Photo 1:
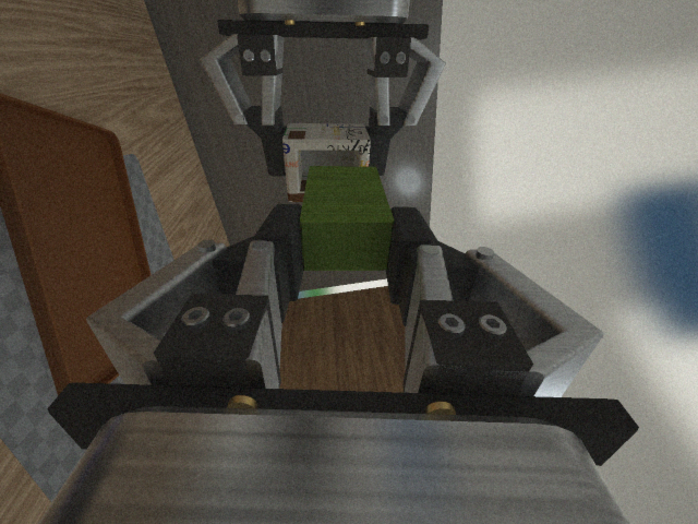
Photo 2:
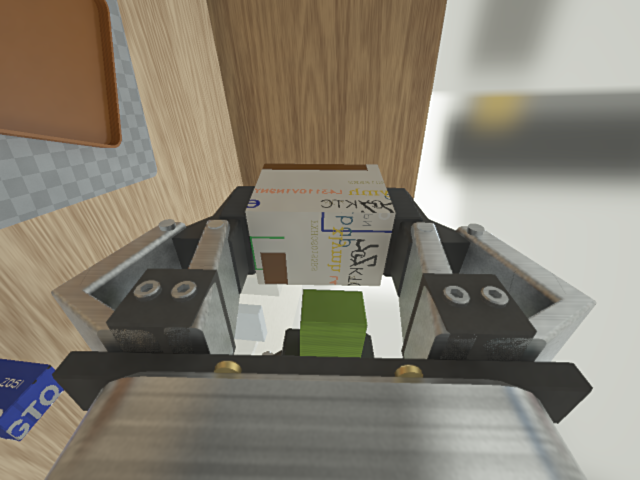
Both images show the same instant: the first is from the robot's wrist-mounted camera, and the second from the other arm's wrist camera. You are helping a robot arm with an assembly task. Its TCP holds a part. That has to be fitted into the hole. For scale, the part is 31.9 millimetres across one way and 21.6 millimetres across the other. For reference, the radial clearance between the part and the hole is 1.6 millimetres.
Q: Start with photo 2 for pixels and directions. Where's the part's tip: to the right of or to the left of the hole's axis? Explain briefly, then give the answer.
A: Tip at (333, 305), hole at (321, 257)
Gap along the axis ≈ 28.8 mm
Pushed straight in, it lands at (335, 263)
Its miss has a component of 14.7 px right
Scale that way ≈ 2.25 px/mm
Offset = 14.7 / 2.25 = 6.5 mm
=> Right

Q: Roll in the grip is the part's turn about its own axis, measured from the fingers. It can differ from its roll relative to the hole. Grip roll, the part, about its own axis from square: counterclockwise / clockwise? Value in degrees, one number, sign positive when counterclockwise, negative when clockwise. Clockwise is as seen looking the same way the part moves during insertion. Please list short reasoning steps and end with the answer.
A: Across its tip, its midline runs from (302, 304) to (363, 306)
Square in the fingers, that would run from (302, 304) to (363, 306)
So it's rolled about 0°
=> 0

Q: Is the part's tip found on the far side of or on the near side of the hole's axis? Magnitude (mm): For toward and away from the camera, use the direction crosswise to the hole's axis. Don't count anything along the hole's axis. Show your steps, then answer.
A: Photo 2: tip at (333, 305), hole at (321, 257)
Photo 1: tip at (342, 187), hole at (328, 172)
Let g be the gap along the axis, d the offset away from photo 2's camera, and s the offset to the right in photo 2
s ≈ 6.5 mm
In photo 2 it looks 23.8 mm out along the axis: 0.74 g - 0.67 d + 0.02 s = 23.8
In photo 1 it looks 7.3 mm out along the axis: 0.37 g + 0.93 d - 0.01 s = 7.3
Solving: g = 28.8 mm, d = -3.5 mm
=> 3.5 mm to the near side

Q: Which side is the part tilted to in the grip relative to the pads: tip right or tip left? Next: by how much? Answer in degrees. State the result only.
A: 3° left
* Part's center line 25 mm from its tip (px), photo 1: (343, 209)
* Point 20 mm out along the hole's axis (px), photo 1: (329, 186)
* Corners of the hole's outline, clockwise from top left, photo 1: (296, 150), (360, 150), (358, 192), (299, 192)
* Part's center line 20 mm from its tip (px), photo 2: (330, 329)
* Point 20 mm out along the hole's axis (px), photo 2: (320, 287)
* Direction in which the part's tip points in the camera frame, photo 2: [0.03, -0.81, -0.58]
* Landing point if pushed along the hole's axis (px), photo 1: (339, 166)
